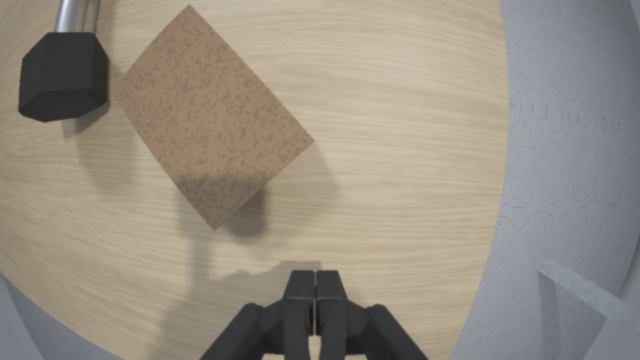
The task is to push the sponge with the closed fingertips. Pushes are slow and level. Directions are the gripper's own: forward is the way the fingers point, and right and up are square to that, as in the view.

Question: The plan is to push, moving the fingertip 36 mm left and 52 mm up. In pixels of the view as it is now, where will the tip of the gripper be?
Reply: [233, 180]

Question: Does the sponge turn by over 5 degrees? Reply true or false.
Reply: false
